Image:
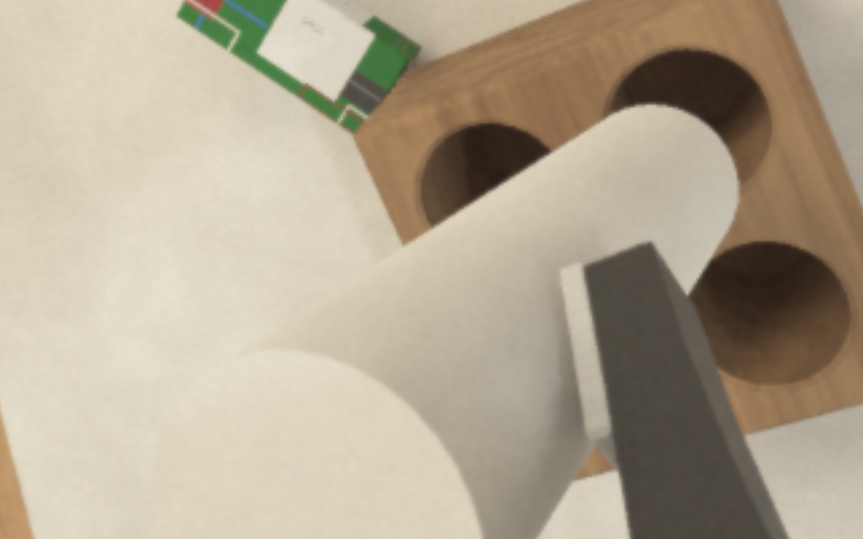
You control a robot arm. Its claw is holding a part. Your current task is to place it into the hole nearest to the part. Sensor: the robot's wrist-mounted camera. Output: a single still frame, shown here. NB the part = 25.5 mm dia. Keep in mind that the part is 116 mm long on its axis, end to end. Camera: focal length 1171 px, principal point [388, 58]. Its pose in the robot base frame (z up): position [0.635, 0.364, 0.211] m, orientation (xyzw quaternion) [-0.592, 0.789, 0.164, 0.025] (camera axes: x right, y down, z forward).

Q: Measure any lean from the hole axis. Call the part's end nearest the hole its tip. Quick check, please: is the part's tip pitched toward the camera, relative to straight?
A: No

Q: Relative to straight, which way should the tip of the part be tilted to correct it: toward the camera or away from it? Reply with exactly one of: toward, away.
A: toward

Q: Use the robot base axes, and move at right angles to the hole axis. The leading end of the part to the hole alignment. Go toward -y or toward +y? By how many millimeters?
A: -y, 5.5 mm

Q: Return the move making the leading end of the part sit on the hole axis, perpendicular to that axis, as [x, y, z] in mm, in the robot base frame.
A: [0.5, -5.5, 0.0]

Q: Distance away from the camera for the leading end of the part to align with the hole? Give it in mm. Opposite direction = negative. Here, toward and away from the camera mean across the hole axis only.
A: -2.0

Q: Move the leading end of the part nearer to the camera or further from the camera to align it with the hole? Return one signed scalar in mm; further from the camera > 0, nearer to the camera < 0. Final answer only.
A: -2.0

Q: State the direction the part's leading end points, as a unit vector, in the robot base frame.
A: [-0.16, -0.14, -0.98]

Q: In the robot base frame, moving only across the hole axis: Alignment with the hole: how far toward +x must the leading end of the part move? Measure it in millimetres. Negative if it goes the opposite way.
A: +0.5

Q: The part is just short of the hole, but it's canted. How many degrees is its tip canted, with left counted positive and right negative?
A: -11°
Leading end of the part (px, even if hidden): [655, 184]
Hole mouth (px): [688, 128]
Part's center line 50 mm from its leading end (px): [569, 270]
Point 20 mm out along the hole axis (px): [689, 164]
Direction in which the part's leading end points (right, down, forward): [0.41, -0.11, 0.91]
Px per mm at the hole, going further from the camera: 5.5
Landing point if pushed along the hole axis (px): [658, 138]
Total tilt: 13 deg
